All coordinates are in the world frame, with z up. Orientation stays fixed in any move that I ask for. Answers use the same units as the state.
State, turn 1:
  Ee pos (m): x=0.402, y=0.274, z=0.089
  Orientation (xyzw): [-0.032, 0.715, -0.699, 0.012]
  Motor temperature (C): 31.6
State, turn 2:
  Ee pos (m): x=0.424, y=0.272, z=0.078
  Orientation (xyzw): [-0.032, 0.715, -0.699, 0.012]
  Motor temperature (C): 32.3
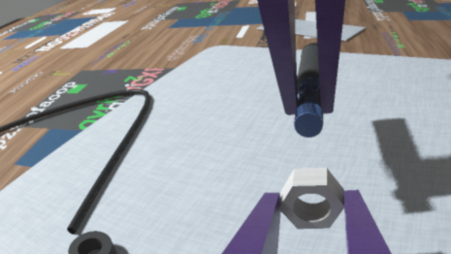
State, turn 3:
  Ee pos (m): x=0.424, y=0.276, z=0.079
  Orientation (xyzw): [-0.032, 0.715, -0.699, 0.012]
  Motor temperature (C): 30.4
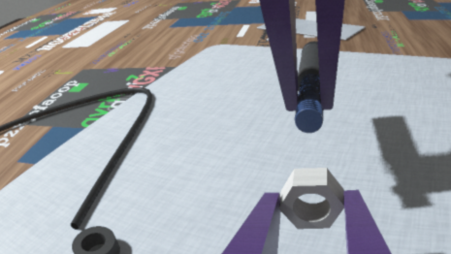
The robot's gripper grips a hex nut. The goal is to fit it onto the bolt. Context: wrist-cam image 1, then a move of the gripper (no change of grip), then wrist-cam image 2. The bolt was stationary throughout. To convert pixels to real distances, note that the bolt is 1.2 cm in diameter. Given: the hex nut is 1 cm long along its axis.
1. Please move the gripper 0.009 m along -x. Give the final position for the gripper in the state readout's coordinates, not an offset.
x=0.415, y=0.276, z=0.079
